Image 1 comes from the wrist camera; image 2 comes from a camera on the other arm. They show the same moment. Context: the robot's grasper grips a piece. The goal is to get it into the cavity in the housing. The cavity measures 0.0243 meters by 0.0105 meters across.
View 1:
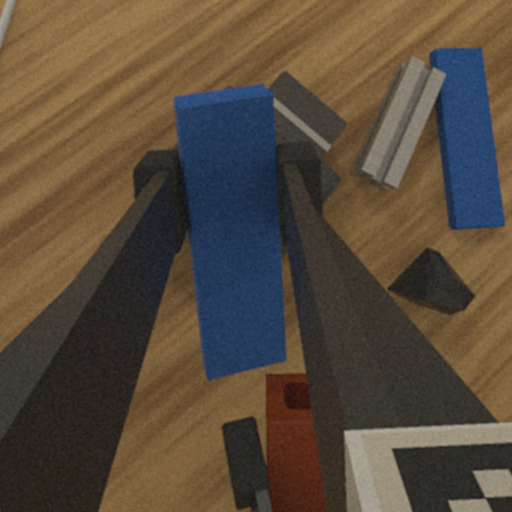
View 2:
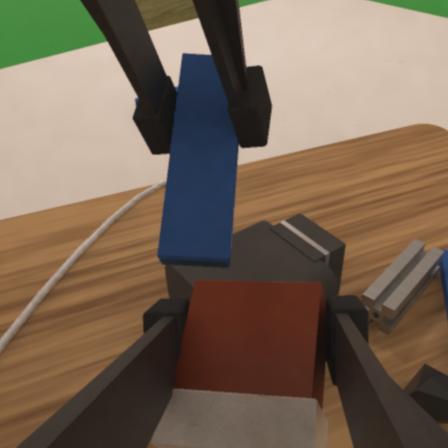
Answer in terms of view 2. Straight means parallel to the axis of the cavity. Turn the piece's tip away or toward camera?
toward

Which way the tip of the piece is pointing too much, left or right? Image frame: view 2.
It points too much to the right.

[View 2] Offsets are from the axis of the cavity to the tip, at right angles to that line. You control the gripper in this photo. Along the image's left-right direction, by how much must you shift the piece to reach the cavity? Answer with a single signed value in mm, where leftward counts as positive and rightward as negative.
-20.9 mm

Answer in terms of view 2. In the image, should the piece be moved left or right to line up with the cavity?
Right

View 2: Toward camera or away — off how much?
7.2 mm away from the camera.
